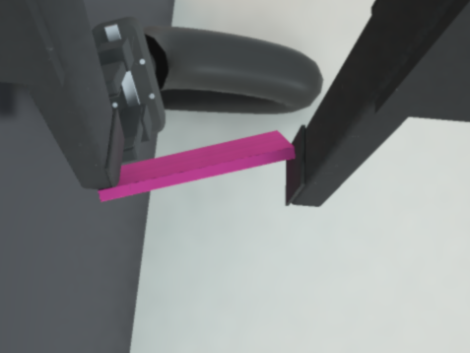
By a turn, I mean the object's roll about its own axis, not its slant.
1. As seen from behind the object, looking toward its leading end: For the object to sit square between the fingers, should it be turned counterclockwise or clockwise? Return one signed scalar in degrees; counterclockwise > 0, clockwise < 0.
-18

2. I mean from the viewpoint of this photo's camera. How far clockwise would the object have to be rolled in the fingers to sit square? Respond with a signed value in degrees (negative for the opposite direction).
+18
